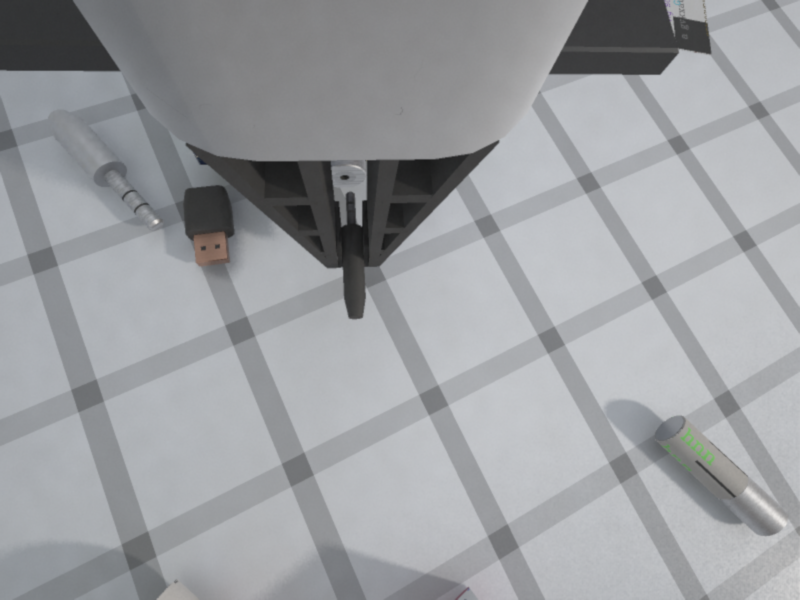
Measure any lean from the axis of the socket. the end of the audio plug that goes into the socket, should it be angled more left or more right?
left
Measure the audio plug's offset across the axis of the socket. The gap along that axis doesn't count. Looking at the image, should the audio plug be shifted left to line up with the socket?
Yes
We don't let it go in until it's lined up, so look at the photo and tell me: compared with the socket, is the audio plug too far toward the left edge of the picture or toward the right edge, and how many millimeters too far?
Toward the right edge, 1.5 mm
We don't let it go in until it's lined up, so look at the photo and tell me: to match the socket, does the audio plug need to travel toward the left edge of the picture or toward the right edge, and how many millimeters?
Toward the left edge, 1.5 mm
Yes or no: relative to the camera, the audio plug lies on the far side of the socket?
No
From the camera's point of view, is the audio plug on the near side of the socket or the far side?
The near side.
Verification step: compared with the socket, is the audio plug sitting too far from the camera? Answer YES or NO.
NO
